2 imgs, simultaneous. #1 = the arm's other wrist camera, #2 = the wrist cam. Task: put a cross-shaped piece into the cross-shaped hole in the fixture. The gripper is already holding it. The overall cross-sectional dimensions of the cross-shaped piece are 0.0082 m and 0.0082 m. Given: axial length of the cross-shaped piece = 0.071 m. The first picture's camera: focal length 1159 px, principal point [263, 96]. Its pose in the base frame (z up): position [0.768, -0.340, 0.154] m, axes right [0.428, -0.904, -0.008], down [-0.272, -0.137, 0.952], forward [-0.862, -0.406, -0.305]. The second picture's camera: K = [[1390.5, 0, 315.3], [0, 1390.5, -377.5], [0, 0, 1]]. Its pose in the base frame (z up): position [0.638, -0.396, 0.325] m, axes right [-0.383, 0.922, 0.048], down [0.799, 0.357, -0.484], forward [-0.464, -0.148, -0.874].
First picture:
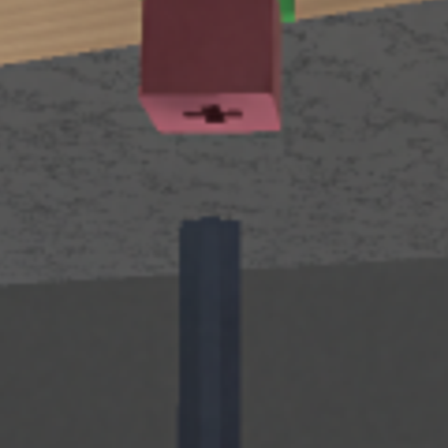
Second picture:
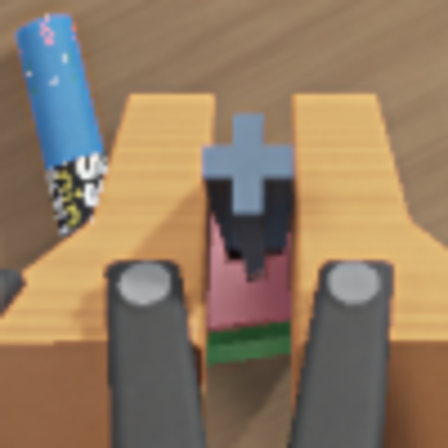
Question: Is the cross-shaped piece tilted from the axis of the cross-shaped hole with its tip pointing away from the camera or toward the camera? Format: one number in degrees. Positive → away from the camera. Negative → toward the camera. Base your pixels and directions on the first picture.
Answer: 0.1
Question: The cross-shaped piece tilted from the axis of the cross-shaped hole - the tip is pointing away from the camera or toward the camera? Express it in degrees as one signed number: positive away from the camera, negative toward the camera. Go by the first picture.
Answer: 0.1
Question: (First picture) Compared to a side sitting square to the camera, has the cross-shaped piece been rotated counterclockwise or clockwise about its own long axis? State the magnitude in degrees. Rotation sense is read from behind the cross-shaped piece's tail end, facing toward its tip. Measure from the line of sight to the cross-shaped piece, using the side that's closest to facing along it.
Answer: Can't tell exactly from this view: probably between 6.0 degrees clockwise and 24.0 degrees counterclockwise. A closer look or another angle would help.
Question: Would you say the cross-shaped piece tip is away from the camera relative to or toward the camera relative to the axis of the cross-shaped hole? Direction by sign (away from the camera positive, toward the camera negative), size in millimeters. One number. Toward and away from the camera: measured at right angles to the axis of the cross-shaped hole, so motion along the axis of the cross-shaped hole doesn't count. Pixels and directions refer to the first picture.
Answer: 0
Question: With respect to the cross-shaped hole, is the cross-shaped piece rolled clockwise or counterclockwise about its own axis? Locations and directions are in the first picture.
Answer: Clockwise
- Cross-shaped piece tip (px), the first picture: [210, 222]
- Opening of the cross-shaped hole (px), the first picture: [212, 114]
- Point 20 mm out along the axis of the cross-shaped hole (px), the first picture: [209, 252]
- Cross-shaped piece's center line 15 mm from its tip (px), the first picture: [209, 332]
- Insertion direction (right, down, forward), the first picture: [0.01, -0.95, 0.30]
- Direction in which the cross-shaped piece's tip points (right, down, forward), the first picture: [-0.01, -0.95, 0.31]
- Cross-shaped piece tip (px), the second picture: [255, 238]
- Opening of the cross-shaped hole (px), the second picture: [254, 248]
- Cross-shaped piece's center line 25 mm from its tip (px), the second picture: [253, 218]
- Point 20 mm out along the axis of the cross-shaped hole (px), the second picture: [255, 234]
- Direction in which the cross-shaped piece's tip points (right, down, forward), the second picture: [-0.03, 0.48, 0.88]
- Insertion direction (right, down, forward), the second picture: [-0.05, 0.48, 0.87]
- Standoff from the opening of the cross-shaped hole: 16 mm
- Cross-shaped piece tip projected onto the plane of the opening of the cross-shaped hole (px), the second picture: [254, 249]
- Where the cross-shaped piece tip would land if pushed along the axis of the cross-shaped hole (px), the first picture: [212, 114]
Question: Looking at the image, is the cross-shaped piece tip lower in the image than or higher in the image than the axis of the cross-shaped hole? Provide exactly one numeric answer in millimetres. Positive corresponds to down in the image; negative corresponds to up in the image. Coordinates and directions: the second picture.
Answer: 0
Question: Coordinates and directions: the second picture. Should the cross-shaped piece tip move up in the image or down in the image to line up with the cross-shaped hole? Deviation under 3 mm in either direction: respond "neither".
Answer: neither
